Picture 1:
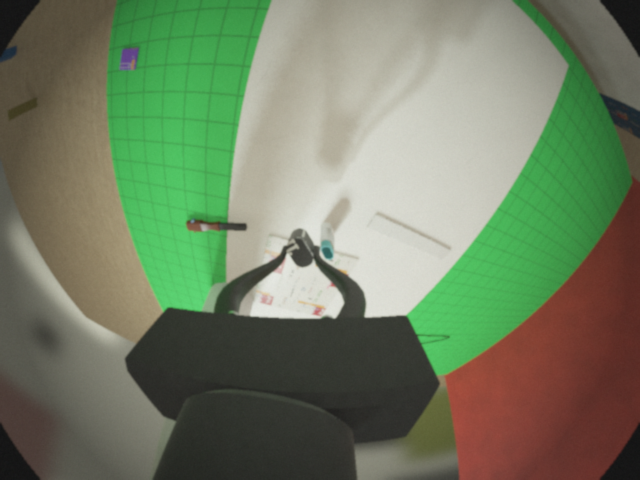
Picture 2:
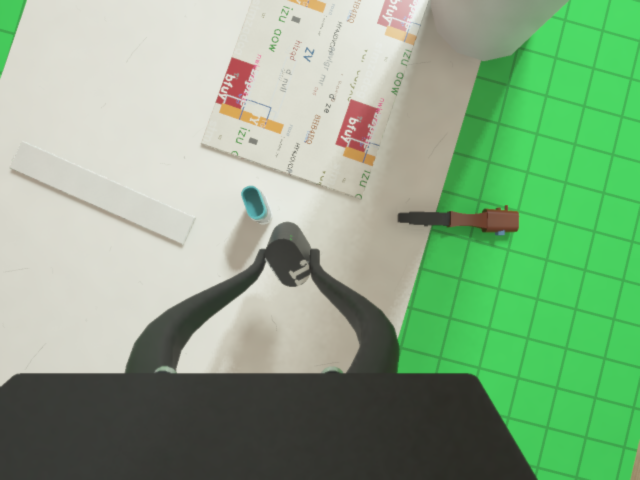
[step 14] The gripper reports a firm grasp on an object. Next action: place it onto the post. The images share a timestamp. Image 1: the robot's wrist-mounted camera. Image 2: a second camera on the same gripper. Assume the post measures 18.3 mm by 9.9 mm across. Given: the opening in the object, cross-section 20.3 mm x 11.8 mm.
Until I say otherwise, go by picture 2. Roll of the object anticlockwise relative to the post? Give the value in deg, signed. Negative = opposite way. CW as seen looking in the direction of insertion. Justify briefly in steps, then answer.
Across its leading end, its midline runs from [278, 250] to [305, 236]
Matched to the post, that would run from [277, 248] to [306, 238]
So it's rolled about 9° anticlockwise
So: 9
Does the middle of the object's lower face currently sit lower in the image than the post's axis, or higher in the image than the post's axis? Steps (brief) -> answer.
Leading end at [291, 243], post at [253, 202]
Gap along the axis ≈ 9.9 mm
Pushed straight on, it lands at [292, 243]
Its miss has a component of 41.4 px toward the bottom of the picture
Scale that way ≈ 1.86 px/mm
Offset = 41.4 / 1.86 = 22.3 mm
So: Lower
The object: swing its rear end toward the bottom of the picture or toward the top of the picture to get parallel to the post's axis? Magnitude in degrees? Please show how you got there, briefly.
Leading end at [291, 243]
20 mm back along its center line: [288, 258]
If it were straight, that would be at [289, 242]
The difference has a component of 15.3 px toward the bottom of the picture
At about 2.18 px/mm, that's 15.3 / 2.18 = 7.0 mm
Its rear end leans asin(7.0 / 20) = 20° that way, so its leading end points toward the top of the picture
So: Up, 20 deg
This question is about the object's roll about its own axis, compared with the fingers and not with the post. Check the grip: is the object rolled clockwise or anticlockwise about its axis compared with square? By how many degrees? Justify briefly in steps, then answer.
Across its leading end, its midline runs from [278, 250] to [305, 236]
Square in the fingers, that would run from [276, 243] to [307, 243]
So it's rolled about 29° anticlockwise
So: Anticlockwise, 29 deg
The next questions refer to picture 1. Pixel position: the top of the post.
[327, 253]
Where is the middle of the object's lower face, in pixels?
[302, 241]
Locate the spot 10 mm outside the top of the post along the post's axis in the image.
[327, 260]
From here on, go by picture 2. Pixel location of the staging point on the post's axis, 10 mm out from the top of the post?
[250, 199]
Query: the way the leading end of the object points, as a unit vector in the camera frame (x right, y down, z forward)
[0.00, -0.33, 0.94]
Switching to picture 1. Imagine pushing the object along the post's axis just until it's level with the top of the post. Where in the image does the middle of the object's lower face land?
[303, 233]
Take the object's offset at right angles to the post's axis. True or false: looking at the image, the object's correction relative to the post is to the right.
True
